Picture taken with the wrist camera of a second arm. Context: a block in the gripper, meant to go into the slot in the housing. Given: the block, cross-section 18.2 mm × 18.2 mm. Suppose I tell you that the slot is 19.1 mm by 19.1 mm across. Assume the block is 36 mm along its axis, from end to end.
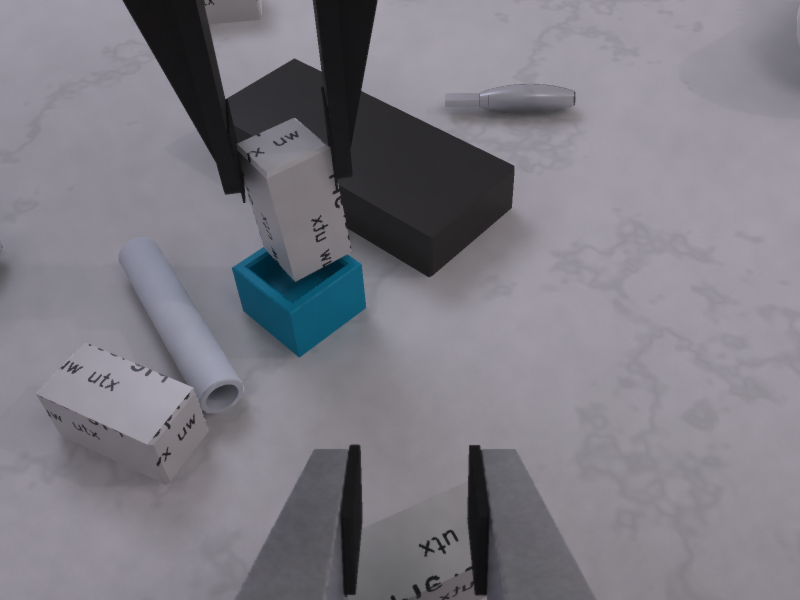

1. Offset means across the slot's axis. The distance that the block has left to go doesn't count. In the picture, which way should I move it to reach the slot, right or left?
left
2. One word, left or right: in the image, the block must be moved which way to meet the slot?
left
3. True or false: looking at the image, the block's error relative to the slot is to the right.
True
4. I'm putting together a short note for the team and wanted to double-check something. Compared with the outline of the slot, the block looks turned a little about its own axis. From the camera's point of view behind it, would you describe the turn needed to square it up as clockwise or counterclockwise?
Counterclockwise
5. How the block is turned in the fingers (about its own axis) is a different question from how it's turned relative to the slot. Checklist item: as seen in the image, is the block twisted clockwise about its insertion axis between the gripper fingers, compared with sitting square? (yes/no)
No
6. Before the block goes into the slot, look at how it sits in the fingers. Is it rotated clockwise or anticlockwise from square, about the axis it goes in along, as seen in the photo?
It's rotated anticlockwise from square.
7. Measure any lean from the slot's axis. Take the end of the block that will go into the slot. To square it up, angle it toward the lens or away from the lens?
Away from the lens
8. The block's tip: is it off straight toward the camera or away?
Toward, by 3°.
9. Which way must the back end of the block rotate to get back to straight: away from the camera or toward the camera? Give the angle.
Toward the camera, 3°
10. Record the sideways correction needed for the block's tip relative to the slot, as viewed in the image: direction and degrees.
Left, 4°
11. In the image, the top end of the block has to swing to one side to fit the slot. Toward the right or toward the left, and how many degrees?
Toward the right, 4°
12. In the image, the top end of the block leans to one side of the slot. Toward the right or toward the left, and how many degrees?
Toward the left, 4°
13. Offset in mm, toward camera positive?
-3.2 mm
